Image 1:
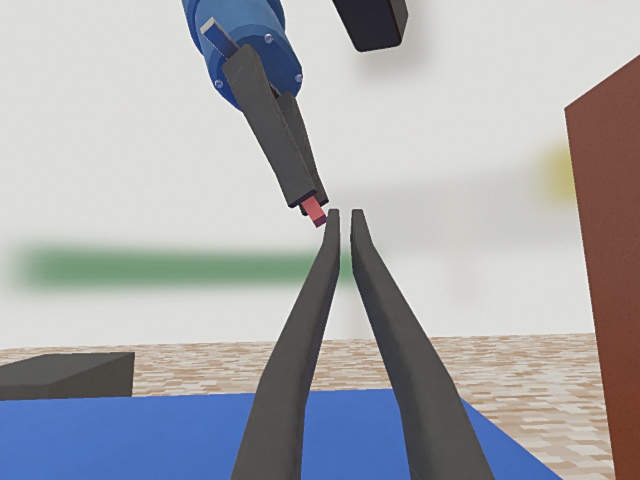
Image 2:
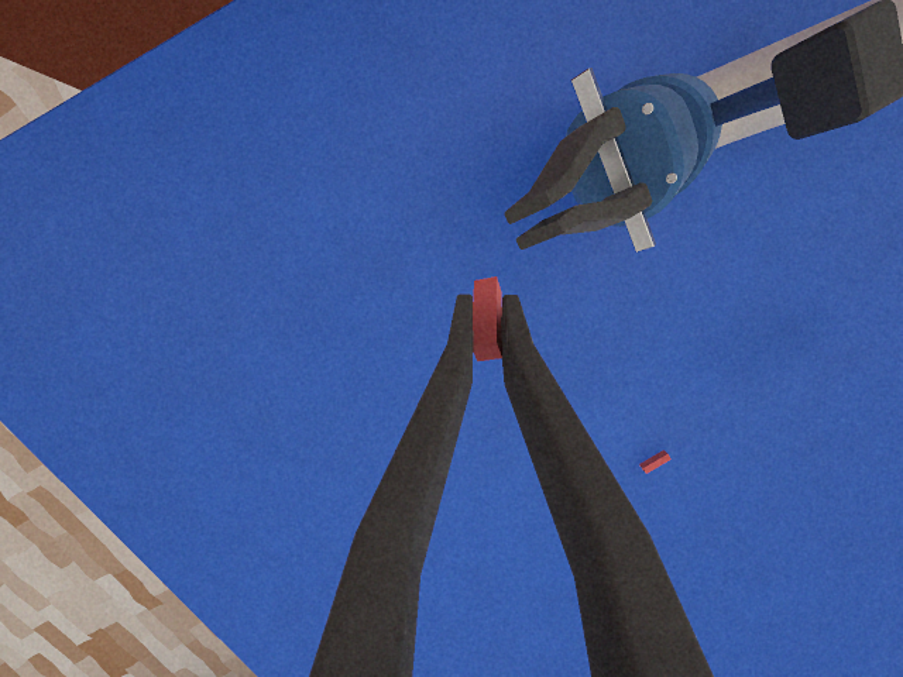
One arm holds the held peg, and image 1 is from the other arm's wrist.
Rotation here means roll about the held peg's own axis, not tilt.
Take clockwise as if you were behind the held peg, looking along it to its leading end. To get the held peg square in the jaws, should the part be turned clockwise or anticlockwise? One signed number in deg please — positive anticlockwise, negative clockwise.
-16

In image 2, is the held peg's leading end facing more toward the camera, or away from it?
Away

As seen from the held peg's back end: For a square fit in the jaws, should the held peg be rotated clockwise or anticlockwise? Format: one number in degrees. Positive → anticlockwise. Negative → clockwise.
-16

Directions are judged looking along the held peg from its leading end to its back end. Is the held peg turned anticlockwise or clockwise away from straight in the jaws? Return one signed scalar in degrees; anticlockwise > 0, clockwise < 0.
-16
